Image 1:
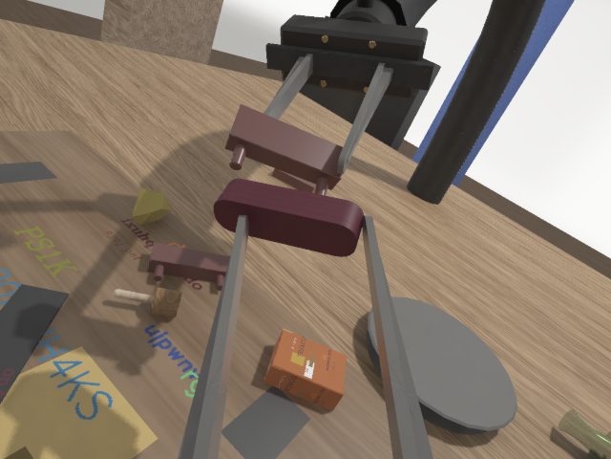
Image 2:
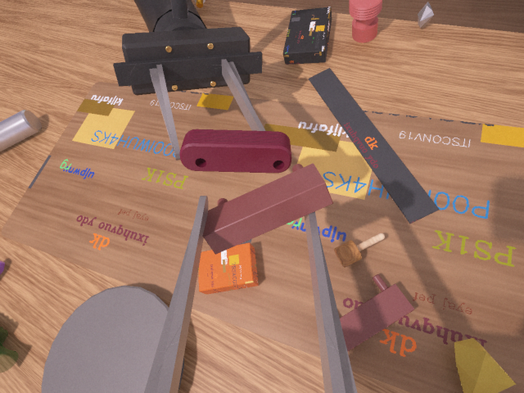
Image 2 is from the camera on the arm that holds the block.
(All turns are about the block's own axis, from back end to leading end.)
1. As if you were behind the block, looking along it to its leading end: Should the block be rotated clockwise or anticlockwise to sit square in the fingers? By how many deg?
Clockwise, 26°
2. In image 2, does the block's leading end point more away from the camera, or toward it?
Away
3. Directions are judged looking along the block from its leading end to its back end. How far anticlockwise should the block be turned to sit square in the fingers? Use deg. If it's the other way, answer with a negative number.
26
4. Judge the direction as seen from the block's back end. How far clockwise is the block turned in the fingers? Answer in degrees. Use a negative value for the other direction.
-26
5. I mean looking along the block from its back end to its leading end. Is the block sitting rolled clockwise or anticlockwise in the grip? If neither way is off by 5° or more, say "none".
Anticlockwise
